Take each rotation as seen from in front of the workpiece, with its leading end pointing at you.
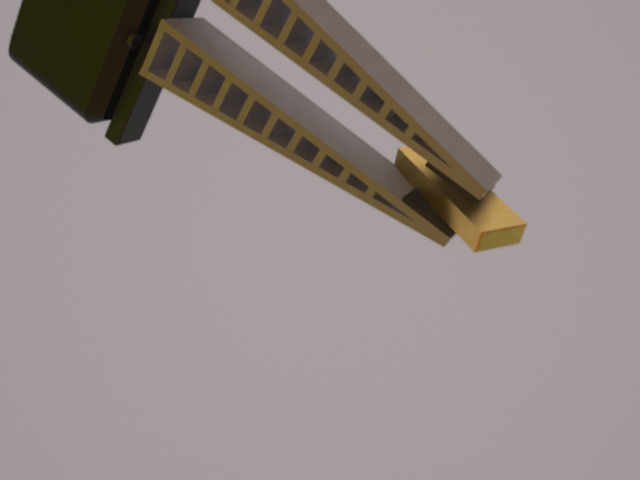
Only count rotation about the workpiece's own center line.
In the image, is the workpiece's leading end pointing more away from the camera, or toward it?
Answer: toward

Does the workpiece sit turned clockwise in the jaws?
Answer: no

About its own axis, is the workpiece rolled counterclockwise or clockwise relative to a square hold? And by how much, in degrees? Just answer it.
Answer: 19.5° counterclockwise
